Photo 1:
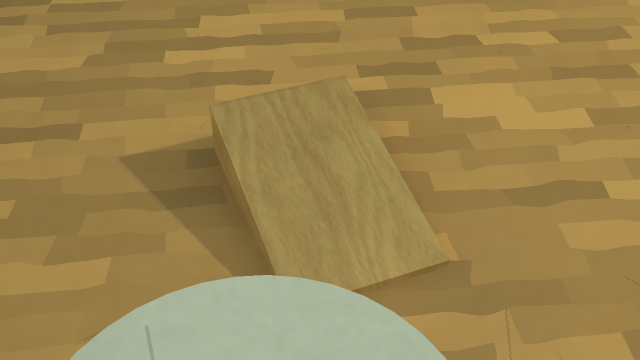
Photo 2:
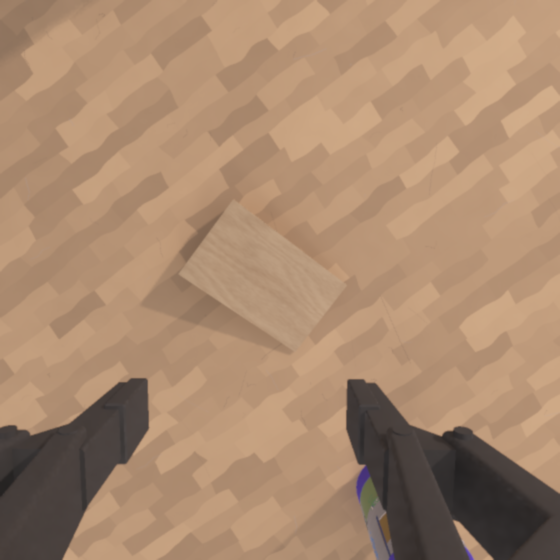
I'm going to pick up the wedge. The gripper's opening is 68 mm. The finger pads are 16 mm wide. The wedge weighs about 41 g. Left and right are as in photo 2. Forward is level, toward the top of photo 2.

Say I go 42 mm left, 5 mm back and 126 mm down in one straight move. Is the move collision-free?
Yes
